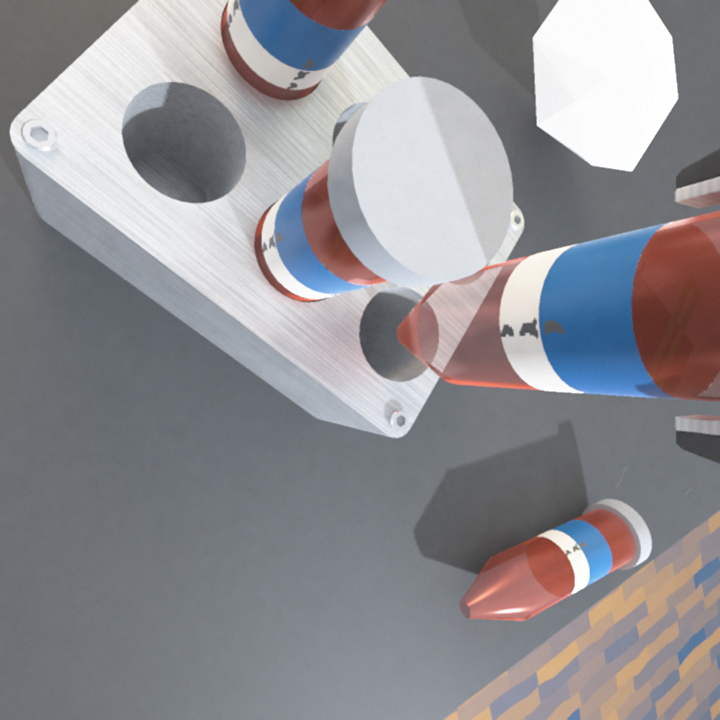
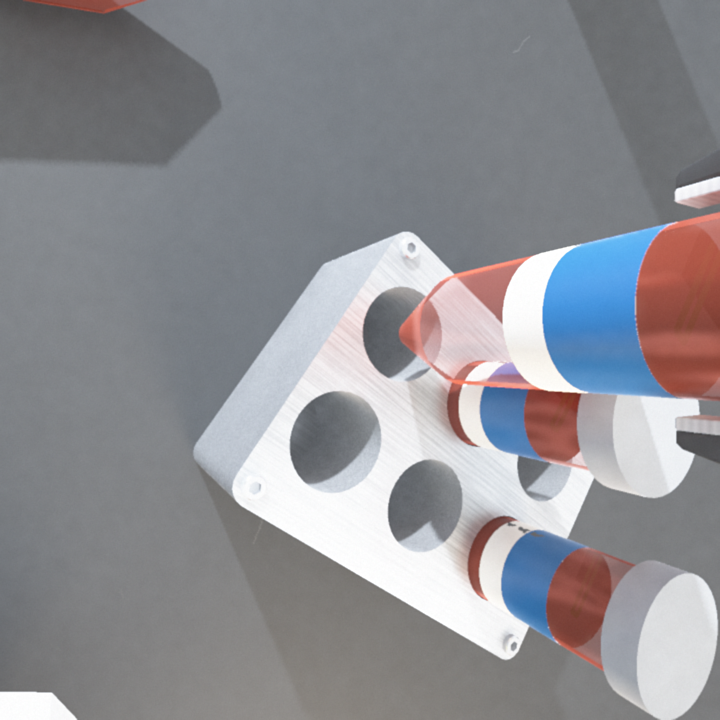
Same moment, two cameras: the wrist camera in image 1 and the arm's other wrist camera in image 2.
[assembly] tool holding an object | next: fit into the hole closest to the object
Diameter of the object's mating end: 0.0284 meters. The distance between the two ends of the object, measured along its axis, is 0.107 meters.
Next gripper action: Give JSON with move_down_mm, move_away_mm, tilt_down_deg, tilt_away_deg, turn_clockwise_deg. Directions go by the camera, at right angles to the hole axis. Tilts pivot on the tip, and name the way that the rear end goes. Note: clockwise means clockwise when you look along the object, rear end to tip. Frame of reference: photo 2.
{"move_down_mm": 0.0, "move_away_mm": 0.1, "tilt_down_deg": 0, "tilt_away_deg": 0, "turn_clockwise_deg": 0}
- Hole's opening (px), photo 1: (401, 334)
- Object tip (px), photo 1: (406, 333)
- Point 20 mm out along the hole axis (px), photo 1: (442, 330)
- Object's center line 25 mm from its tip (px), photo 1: (461, 329)
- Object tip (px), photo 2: (408, 333)
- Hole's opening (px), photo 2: (404, 334)
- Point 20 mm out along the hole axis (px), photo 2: (445, 330)
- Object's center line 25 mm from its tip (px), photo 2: (463, 329)
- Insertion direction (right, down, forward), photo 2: [-0.48, 0.00, 0.88]
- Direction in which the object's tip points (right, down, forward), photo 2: [-0.48, 0.00, 0.88]
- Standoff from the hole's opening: 3 mm
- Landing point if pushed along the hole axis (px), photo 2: (403, 334)
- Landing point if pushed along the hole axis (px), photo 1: (401, 334)
